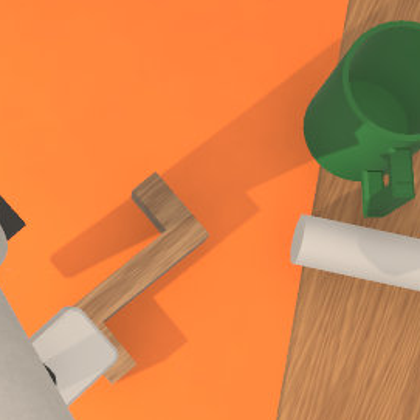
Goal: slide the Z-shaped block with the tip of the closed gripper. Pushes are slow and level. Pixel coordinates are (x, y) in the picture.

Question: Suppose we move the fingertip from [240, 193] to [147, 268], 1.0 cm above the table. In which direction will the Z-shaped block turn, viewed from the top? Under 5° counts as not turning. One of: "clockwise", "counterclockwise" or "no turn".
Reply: no turn

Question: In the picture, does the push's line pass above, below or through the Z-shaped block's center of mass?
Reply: Through it

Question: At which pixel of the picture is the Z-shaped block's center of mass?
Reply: [133, 277]

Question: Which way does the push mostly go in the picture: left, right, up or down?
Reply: left
